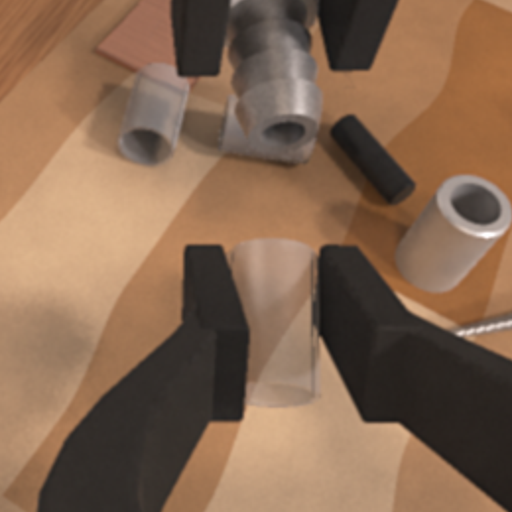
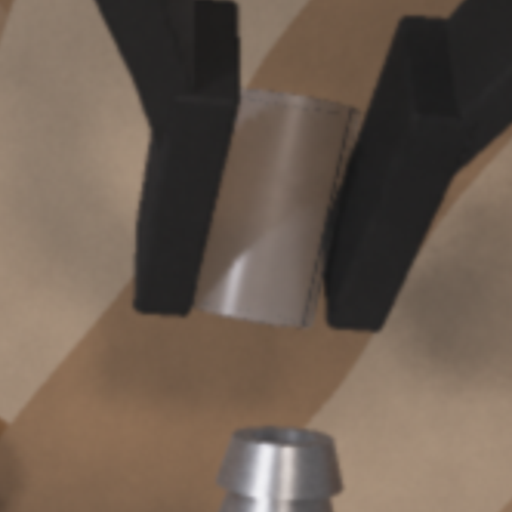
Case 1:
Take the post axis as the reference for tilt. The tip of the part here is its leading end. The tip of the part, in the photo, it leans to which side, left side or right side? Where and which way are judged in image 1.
right
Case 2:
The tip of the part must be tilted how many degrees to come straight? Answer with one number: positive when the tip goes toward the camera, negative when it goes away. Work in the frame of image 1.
+2°
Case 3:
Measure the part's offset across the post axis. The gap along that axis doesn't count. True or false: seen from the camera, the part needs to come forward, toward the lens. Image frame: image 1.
True
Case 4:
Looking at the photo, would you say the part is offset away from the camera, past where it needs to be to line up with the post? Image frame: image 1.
Yes
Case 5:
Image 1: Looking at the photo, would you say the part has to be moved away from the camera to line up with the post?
No
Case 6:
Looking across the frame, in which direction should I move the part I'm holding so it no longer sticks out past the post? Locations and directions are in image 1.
To the right.
